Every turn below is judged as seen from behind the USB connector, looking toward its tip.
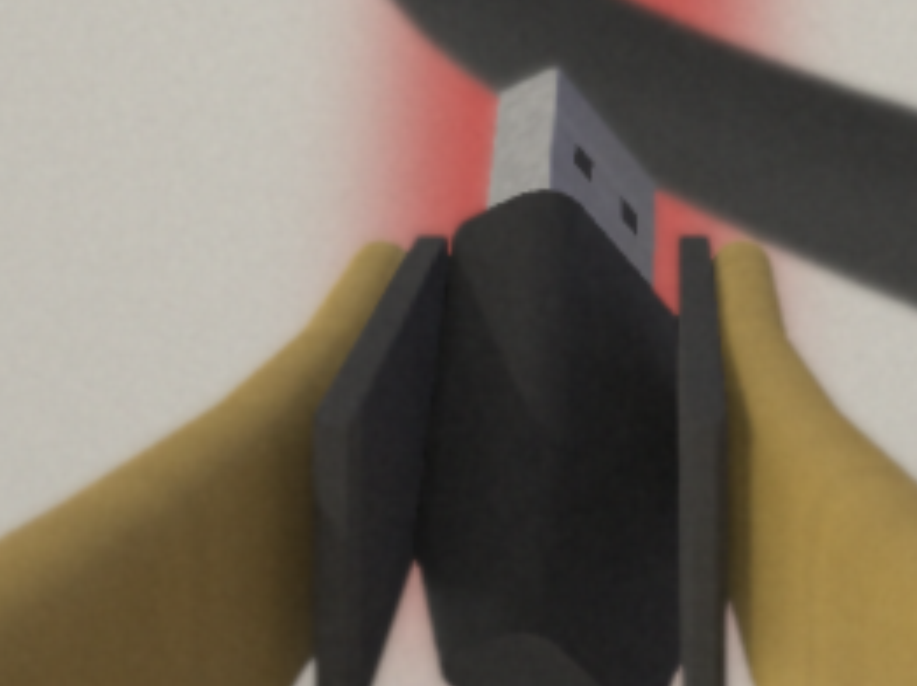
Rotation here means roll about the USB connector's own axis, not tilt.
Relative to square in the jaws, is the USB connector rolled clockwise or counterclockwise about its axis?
counterclockwise
